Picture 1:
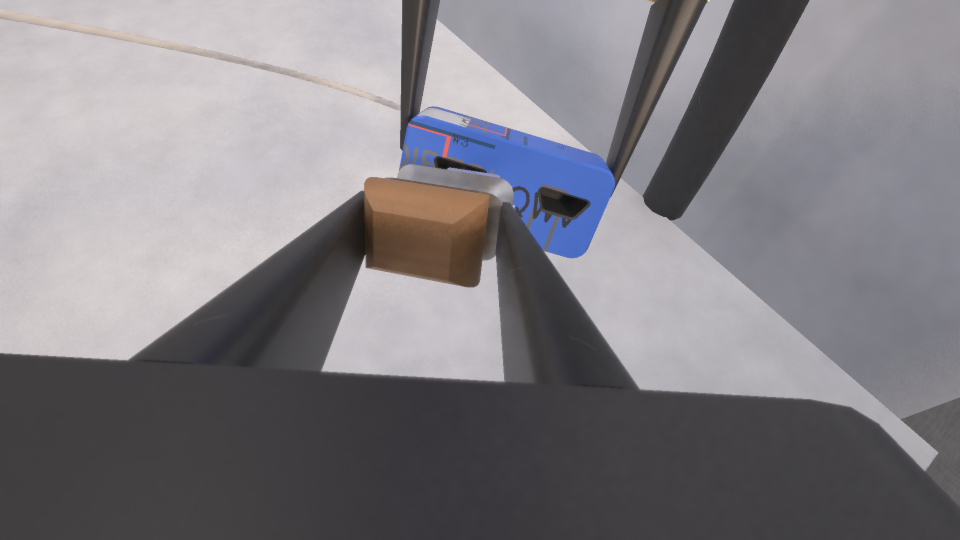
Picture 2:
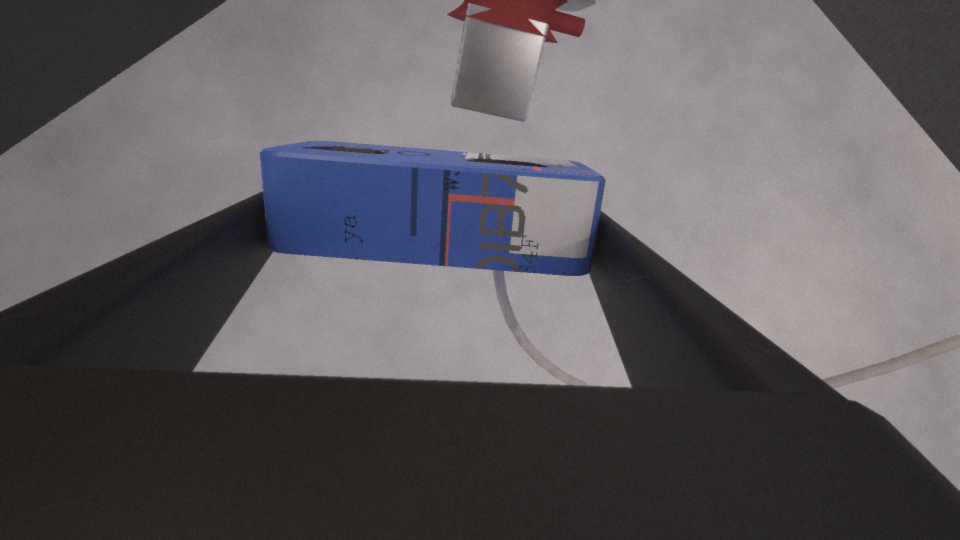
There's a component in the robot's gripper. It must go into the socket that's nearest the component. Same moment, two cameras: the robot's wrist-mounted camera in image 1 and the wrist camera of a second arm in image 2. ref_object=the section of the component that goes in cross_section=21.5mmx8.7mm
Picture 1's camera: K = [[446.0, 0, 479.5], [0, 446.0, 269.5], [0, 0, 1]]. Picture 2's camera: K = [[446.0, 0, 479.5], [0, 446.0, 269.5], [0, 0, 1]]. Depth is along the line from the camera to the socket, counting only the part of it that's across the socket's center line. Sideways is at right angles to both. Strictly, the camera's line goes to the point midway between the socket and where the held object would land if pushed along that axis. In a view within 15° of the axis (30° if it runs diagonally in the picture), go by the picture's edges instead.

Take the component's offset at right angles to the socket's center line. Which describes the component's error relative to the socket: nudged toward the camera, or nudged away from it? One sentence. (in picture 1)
It's nudged toward the camera.
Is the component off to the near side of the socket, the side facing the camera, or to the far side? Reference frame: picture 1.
near
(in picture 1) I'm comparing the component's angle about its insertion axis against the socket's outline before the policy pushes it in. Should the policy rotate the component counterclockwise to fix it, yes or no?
No.
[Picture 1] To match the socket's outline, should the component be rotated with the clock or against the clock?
with
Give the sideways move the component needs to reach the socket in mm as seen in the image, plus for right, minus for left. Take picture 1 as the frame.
-6.6 mm
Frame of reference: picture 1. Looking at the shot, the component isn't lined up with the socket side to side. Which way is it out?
Right
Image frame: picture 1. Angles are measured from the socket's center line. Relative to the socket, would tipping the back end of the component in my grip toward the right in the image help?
Yes
